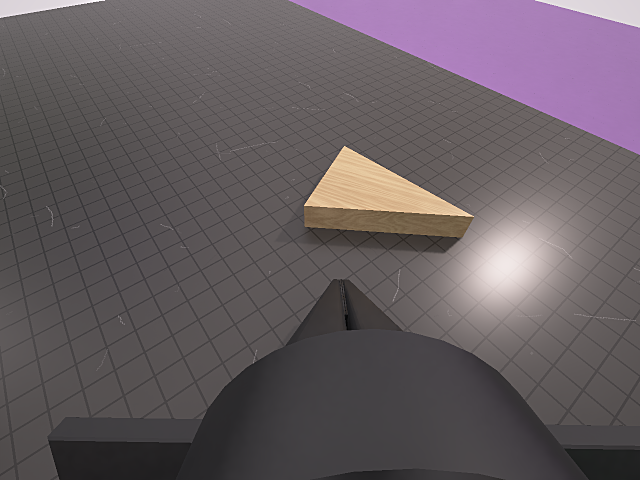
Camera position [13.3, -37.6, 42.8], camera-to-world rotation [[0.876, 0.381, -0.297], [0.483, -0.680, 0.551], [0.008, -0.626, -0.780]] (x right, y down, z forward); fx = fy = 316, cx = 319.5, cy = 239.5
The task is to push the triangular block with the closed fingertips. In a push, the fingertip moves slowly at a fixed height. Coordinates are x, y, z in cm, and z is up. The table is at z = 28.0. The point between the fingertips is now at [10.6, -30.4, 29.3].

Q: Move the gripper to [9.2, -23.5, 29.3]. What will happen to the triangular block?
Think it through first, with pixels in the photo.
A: The push goes from [340, 293] to [370, 196].
In the photo, it goes mostly up.
The center of mass is at [369, 197]. Projected to the push's height, it's at [370, 193].
The push's line passes through the center of mass.
Pushing up, through the center of mass, slides it with almost no turn.
Answer: It slides along with almost no turn.

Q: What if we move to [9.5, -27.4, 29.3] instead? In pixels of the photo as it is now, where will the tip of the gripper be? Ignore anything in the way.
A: [347, 241]

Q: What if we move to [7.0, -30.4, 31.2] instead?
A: [273, 239]

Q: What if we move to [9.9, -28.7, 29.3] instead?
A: [342, 261]

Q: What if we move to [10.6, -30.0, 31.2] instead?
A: [347, 264]

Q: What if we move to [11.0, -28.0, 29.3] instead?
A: [367, 260]
